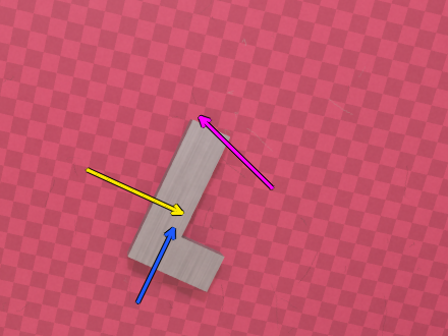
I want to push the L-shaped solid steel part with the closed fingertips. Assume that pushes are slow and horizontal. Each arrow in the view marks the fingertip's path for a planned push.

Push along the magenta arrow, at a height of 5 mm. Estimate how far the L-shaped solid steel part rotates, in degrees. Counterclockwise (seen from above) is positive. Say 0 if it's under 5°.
21
